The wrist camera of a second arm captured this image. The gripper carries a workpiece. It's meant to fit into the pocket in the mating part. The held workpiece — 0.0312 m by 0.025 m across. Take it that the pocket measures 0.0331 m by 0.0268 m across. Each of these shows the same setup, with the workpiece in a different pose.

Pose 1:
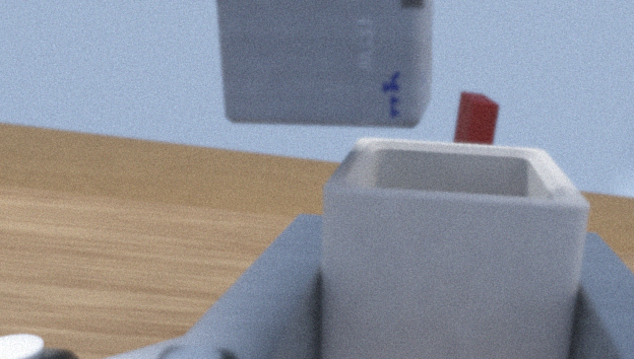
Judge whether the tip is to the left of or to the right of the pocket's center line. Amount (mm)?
17 mm left
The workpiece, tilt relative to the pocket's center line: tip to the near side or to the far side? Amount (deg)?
0 degrees
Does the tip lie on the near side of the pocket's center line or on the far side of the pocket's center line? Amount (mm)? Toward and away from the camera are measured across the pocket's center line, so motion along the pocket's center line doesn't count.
0 mm

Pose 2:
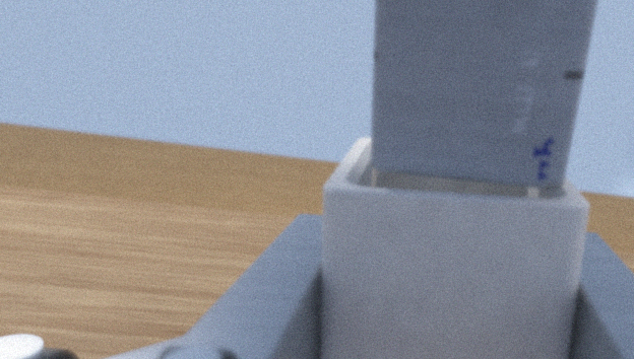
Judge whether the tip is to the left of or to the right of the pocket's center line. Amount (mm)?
2 mm right
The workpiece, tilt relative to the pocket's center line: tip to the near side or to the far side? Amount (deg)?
10 degrees to the far side
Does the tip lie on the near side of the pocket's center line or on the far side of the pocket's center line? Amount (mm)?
2 mm to the near side

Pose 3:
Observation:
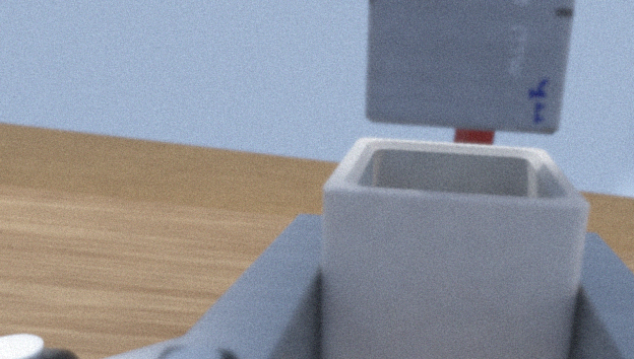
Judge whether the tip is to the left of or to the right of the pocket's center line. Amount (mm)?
0 mm
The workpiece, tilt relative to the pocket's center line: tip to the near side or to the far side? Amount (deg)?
0 degrees
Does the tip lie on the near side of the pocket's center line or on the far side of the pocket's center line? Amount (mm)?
0 mm

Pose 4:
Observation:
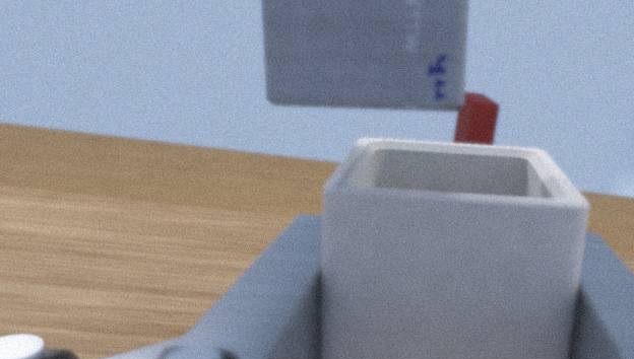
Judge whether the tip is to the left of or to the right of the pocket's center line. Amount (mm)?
12 mm left
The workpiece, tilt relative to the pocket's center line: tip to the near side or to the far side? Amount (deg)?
1 degree to the far side
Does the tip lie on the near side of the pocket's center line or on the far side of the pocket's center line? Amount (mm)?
0 mm

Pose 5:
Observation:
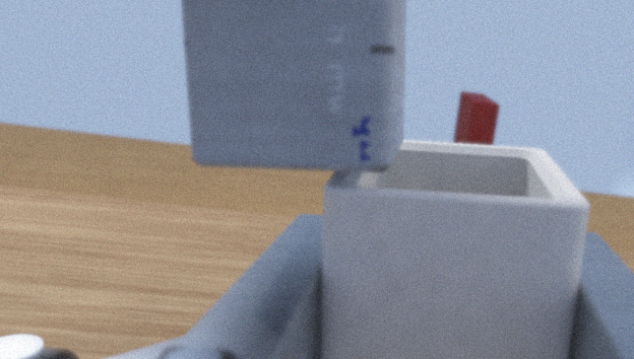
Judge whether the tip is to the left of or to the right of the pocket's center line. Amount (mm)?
21 mm left
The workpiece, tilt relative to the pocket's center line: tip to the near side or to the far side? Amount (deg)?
3 degrees to the near side
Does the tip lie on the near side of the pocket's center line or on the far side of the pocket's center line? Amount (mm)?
2 mm to the near side

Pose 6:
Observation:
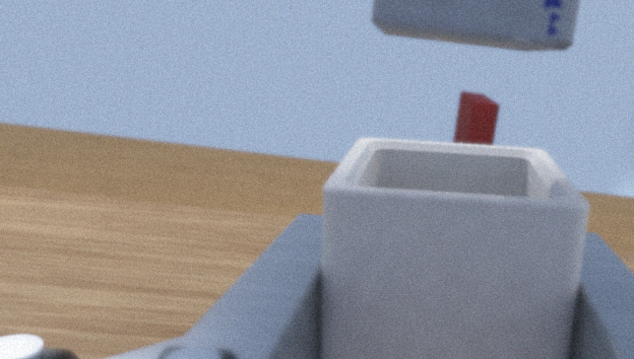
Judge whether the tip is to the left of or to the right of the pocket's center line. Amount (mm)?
0 mm
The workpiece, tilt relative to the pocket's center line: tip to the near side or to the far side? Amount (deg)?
3 degrees to the near side
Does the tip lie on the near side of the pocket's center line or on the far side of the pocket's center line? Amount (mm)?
0 mm

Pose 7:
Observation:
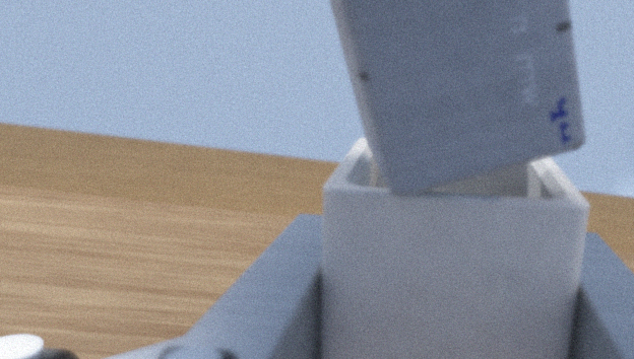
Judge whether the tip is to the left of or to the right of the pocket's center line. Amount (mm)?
1 mm right
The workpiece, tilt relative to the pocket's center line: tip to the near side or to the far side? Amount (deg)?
6 degrees to the far side
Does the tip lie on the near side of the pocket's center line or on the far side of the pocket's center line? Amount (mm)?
6 mm to the near side

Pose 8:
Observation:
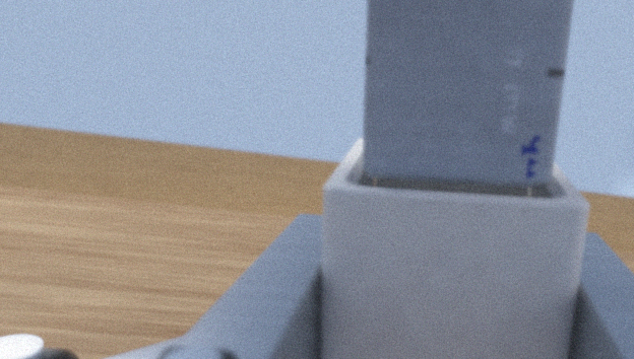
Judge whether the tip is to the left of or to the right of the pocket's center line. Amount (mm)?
0 mm
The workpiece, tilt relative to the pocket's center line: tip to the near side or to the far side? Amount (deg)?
0 degrees
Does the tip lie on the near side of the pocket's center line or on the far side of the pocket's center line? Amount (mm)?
0 mm
